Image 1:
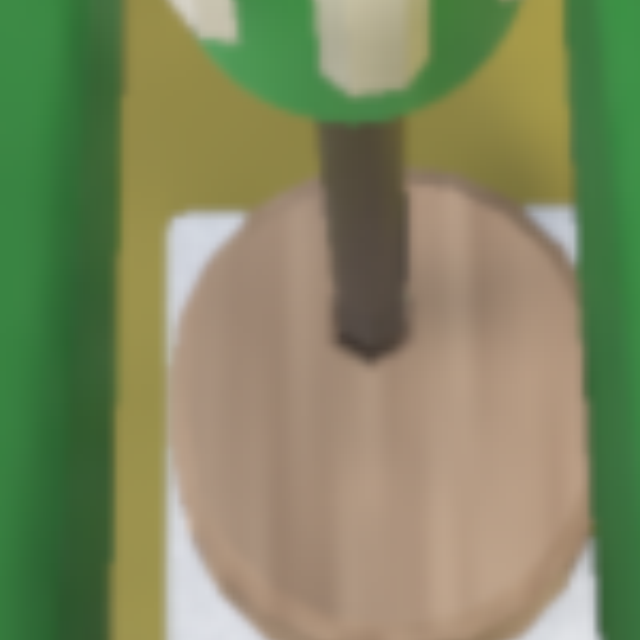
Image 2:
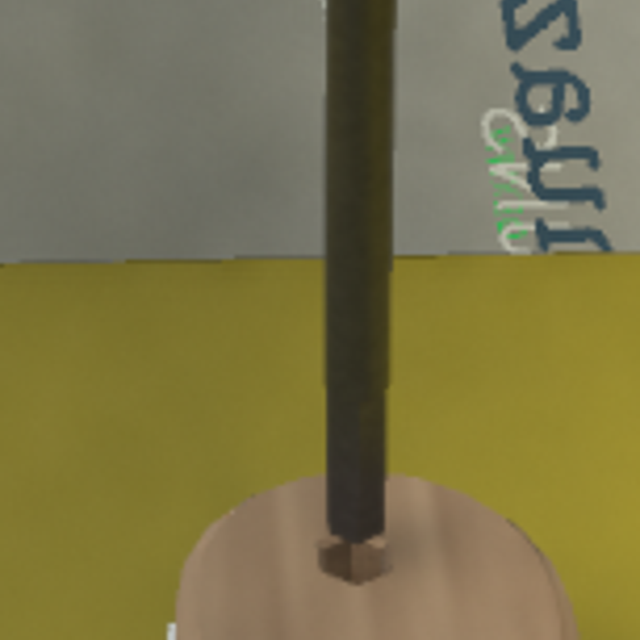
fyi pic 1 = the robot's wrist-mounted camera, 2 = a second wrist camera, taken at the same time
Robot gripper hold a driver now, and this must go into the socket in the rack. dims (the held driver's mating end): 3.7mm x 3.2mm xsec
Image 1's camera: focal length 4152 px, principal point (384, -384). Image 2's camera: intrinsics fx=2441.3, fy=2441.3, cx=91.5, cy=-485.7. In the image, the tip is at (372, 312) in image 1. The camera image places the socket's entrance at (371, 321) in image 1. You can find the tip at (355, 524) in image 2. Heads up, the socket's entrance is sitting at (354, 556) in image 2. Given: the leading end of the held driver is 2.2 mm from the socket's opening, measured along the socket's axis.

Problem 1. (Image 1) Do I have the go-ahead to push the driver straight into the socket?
Yes. It's lined up and straight, so guide it straight in.
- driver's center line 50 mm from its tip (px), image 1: (358, 79)
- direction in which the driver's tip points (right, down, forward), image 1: [0.01, 0.34, 0.94]
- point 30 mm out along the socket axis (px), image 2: (362, 95)
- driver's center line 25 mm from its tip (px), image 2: (359, 150)
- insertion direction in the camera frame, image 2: [0.02, 0.95, 0.30]
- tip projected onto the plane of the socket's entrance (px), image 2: (354, 556)
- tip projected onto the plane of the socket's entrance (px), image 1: (372, 321)
